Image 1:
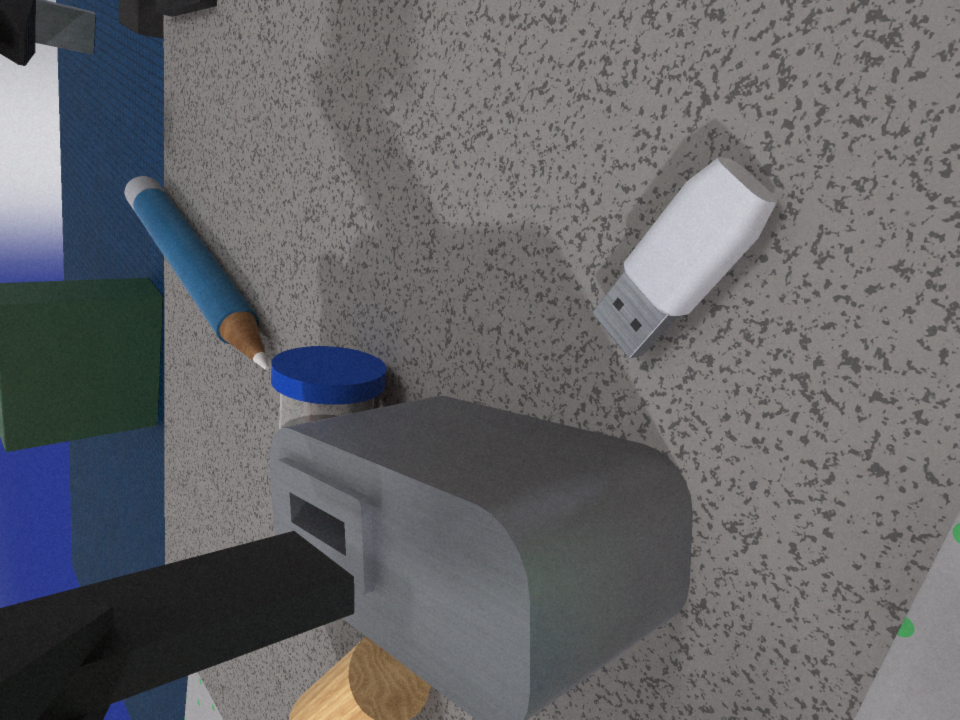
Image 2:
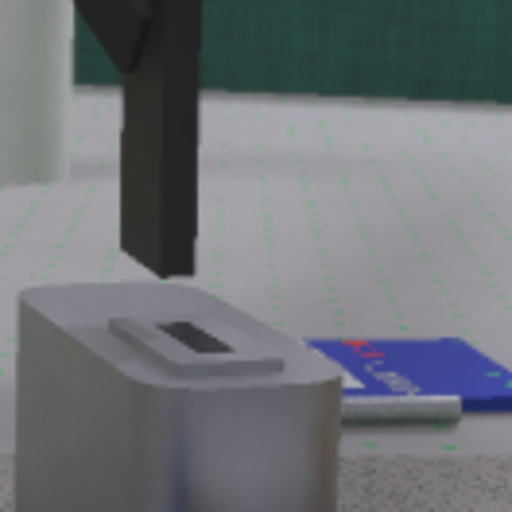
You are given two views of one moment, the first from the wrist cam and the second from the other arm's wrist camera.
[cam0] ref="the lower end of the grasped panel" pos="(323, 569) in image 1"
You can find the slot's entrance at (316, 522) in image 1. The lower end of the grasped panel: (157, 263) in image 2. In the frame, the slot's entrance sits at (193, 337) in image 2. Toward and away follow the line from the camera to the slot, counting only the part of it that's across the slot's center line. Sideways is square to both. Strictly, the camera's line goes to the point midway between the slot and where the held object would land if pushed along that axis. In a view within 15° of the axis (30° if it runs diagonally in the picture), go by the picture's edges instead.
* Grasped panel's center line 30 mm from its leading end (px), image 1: (134, 627)
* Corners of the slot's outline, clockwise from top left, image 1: (289, 491), (344, 522), (346, 556), (291, 522)
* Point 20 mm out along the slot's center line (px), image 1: (218, 553)
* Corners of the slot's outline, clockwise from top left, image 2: (151, 323), (188, 322), (238, 351), (198, 353)
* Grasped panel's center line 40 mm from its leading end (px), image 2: (160, 35)
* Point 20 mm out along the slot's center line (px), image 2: (198, 219)
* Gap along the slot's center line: 9.1 mm
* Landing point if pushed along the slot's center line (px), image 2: (155, 313)
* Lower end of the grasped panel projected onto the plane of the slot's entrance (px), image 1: (367, 552)
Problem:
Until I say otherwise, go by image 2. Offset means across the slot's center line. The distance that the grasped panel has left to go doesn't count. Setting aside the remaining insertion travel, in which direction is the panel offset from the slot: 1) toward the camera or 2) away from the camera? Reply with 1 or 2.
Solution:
2
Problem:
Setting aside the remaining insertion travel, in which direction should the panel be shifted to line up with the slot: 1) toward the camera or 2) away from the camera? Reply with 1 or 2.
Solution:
1
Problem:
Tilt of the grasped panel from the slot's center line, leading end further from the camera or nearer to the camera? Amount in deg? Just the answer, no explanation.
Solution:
Further, 3.0°
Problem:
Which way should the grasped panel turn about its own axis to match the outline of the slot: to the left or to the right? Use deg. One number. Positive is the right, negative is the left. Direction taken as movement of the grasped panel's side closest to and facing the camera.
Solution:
1.1
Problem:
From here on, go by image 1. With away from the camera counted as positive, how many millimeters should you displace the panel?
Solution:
16.9 mm
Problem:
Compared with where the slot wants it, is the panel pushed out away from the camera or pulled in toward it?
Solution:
Pulled in
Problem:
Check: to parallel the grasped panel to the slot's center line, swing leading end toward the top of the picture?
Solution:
Yes
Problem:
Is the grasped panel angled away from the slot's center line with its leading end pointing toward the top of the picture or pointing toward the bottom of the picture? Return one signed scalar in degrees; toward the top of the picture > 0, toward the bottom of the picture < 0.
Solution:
-2.9
